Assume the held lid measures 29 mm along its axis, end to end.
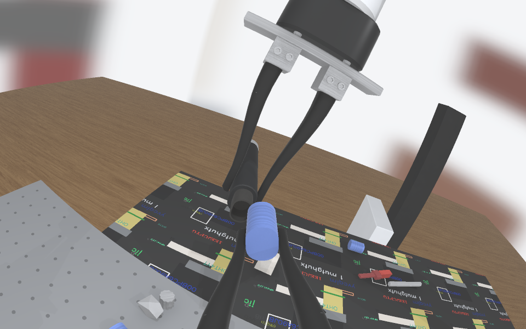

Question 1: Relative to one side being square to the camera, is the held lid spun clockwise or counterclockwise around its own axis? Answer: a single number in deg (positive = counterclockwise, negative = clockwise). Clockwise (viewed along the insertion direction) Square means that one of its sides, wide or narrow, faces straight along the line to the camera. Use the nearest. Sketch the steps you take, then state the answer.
Across its leading end, its midline runs from (247, 217) to (275, 216)
Square to the camera, that would run from (247, 217) to (275, 216)
So it's rolled about 0°
=> 0
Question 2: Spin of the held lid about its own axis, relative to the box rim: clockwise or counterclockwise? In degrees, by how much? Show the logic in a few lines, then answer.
Across its leading end, its midline runs from (247, 217) to (275, 216)
Matched to the box rim, that would run from (248, 213) to (274, 221)
So it's rolled about 22° counterclockwise
=> counterclockwise, 22°
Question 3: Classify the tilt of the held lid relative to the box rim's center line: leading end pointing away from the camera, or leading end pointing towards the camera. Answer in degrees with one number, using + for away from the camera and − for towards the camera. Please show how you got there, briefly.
Leading end at (261, 217)
20 mm back along its center line: (261, 235)
If it were straight, that would be at (261, 237)
The difference has a component of 2.4 px towards the camera
At about 1.4 px/mm, that's 2.4 / 1.4 = 1.7 mm
Its tail end leans asin(1.7 / 20) = 5° that way, so its leading end points away from the camera
=> 5
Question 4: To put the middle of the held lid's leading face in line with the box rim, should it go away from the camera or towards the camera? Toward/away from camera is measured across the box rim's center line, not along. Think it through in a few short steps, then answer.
Leading end at (261, 217), box rim at (240, 211)
Gap along the axis ≈ 1.4 mm
Pushed straight on, it lands at (261, 215)
Its miss has a component of 3.6 px away from the camera
Scale that way ≈ 1.34 px/mm
Offset = 3.6 / 1.34 = 2.7 mm
=> towards
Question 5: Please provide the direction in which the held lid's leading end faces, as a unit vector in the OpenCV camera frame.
[-0.01, -0.32, 0.95]
